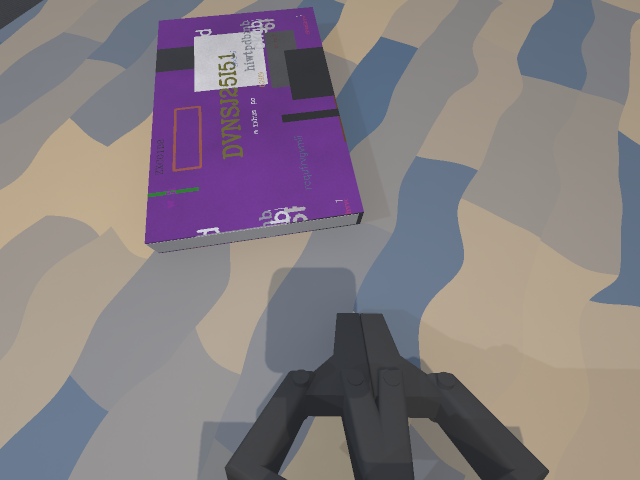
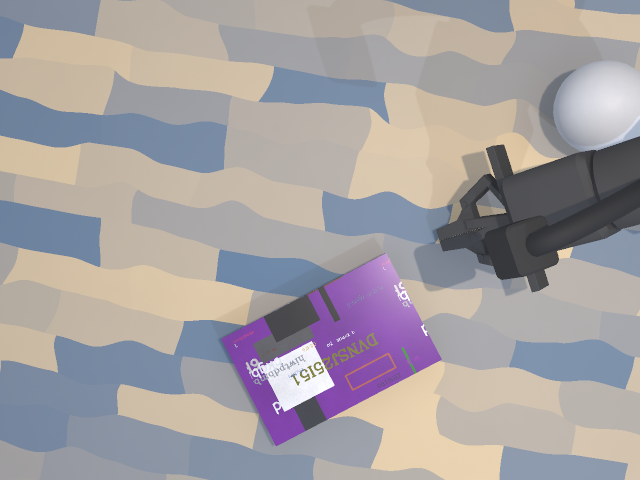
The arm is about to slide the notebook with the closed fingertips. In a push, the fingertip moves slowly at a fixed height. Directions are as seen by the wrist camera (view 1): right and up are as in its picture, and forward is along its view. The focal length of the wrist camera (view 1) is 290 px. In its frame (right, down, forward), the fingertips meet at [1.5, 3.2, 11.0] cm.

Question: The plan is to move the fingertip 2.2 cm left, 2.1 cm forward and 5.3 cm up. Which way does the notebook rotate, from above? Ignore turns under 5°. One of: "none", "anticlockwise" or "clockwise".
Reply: none
